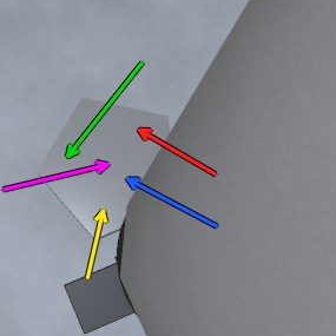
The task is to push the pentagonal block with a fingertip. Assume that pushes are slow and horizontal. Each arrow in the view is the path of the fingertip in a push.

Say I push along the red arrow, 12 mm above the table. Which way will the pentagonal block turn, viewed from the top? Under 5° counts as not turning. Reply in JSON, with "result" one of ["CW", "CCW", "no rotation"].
{"result": "CCW"}

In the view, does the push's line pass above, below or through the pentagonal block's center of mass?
Above it

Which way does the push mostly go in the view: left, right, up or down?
left

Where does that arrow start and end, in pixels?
From (214, 173) to (139, 130)
